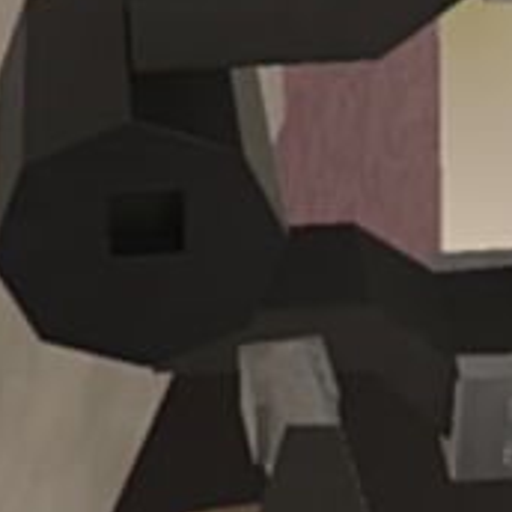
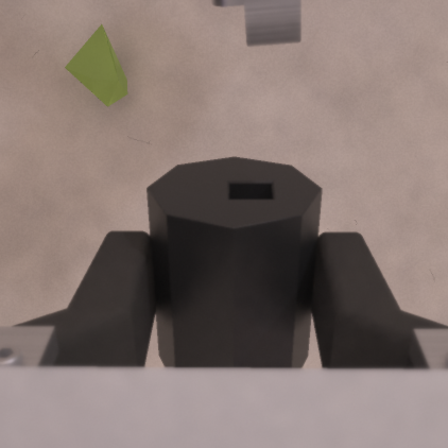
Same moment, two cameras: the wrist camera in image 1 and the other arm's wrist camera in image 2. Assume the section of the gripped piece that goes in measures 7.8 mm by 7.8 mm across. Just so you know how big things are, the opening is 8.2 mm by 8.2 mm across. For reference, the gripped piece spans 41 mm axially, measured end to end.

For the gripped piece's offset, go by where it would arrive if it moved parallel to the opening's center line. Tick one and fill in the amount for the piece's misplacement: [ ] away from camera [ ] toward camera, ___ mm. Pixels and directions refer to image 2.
Toward camera, 12 mm
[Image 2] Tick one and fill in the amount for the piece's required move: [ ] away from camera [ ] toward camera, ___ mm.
Away from camera, 12 mm
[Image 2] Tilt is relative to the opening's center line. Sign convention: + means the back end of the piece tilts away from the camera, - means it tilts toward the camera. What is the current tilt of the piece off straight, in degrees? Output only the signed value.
-5
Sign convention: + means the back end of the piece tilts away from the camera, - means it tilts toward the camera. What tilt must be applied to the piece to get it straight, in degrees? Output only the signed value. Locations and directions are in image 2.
+5
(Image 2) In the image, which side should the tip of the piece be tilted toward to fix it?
Left
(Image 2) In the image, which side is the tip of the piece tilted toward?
Right
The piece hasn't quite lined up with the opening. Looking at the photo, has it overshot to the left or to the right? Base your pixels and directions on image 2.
It has overshot to the right.
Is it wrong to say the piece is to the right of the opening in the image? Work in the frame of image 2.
No
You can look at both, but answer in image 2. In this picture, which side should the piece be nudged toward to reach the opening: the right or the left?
It should be nudged toward the left.
